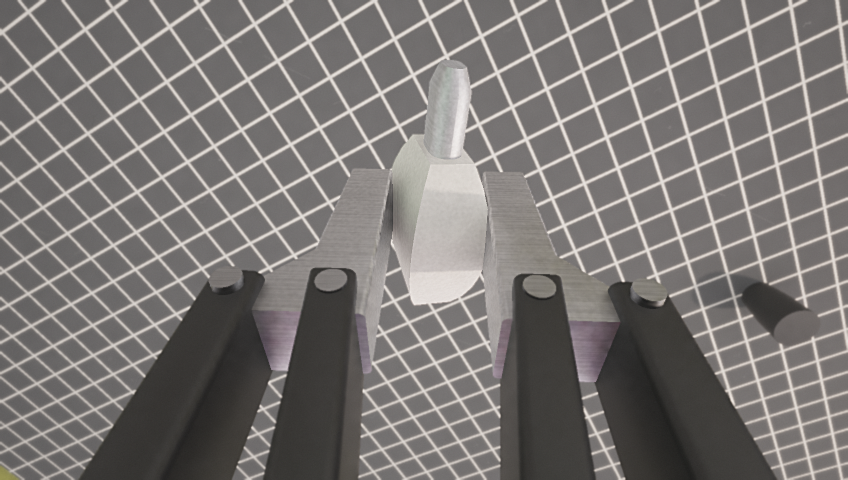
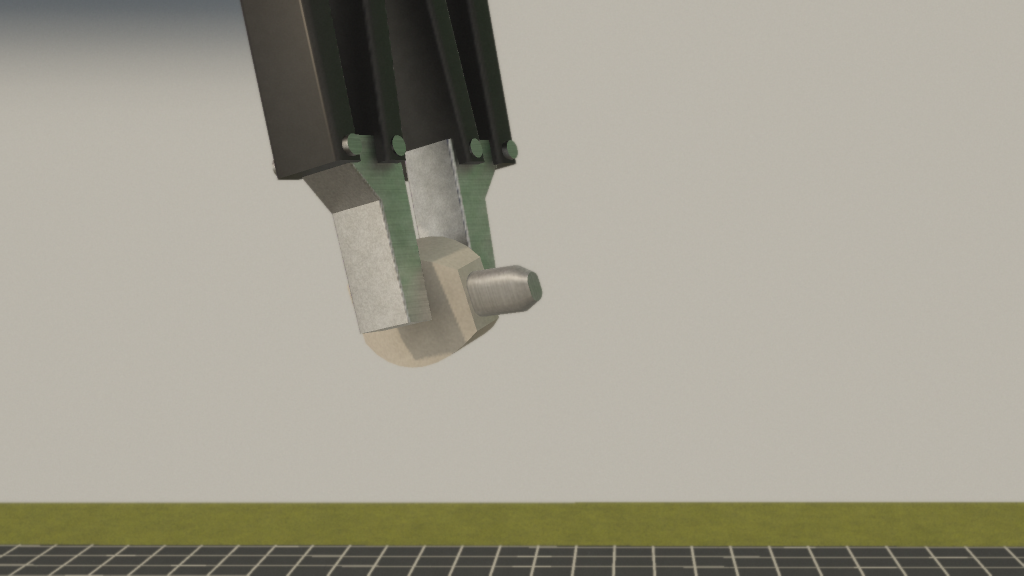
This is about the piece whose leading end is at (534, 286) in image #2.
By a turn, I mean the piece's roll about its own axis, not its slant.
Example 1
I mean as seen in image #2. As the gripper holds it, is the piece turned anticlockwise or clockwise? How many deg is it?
16° anticlockwise
